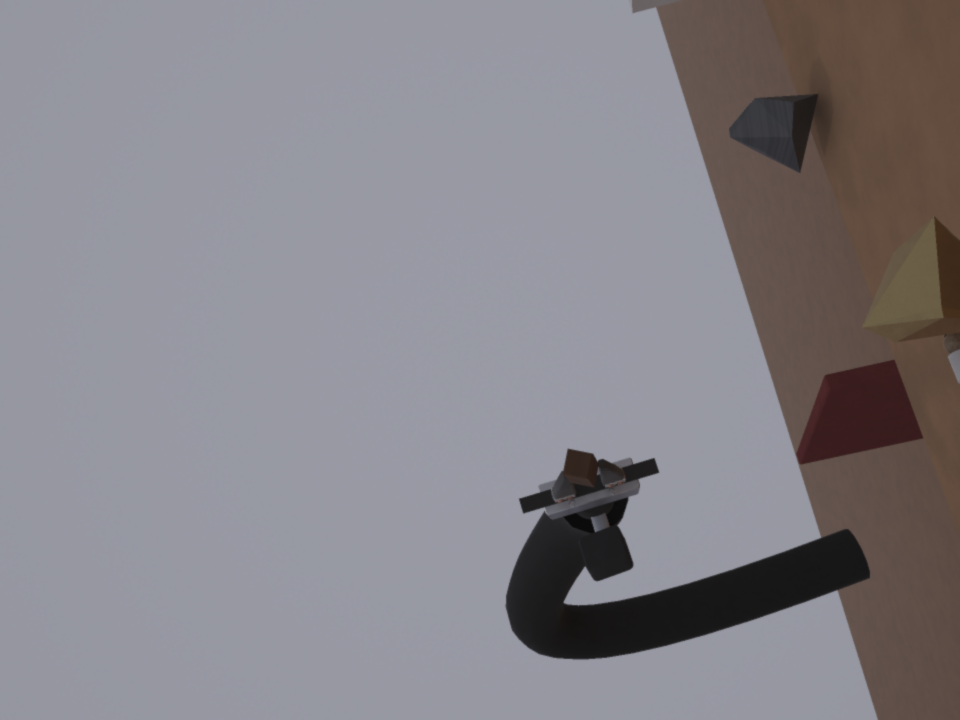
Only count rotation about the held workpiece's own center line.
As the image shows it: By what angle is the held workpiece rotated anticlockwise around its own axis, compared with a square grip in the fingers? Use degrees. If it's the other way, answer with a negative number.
-28.5

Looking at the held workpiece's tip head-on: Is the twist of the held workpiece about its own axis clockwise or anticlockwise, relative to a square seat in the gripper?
clockwise

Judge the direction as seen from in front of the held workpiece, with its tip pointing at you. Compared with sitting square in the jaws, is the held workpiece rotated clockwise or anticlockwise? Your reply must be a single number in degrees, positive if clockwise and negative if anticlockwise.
28.5
